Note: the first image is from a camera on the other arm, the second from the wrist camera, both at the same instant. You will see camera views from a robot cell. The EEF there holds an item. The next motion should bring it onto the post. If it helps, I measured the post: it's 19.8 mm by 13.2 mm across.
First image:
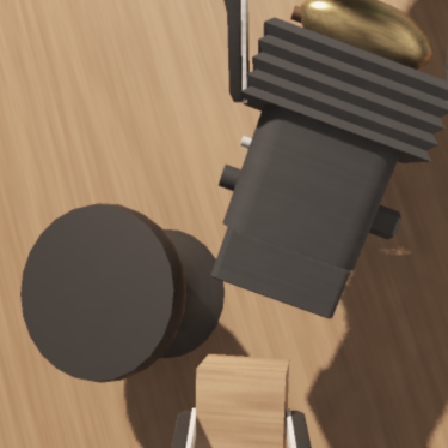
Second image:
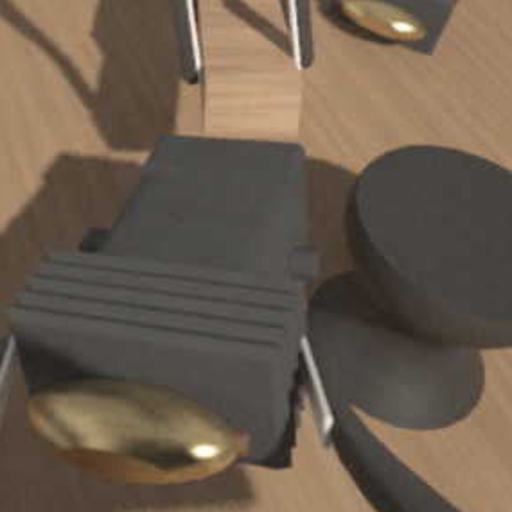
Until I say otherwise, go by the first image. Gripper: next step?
Tilt the item's tail end 18° left and 4° away from the camera, pivoting on its leading end. Roll it 8° clockwise, as seen from its tail end. Shift the item 5 mm left and 6 mm towards the camera. Then push it straight on.
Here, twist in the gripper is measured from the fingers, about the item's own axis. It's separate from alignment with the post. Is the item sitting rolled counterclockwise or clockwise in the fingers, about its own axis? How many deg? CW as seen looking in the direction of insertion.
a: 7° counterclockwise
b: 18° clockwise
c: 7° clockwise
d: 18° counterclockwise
a
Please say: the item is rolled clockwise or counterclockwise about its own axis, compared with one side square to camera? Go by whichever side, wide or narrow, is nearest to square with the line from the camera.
counterclockwise
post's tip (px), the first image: (244, 363)
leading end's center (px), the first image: (270, 288)
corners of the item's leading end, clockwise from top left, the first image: (217, 260), (321, 298), (333, 321), (209, 277)
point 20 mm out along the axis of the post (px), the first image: (247, 277)
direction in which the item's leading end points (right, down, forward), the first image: [-0.33, 0.92, 0.18]
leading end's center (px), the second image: (234, 185)
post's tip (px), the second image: (252, 112)
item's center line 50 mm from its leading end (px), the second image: (151, 373)
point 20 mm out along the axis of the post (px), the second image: (262, 169)
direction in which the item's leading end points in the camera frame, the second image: [0.32, -0.50, 0.80]
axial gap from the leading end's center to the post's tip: 17 mm
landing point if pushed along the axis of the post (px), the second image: (228, 136)
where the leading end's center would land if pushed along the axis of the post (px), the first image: (268, 358)
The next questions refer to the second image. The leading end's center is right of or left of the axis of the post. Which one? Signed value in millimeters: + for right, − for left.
-6
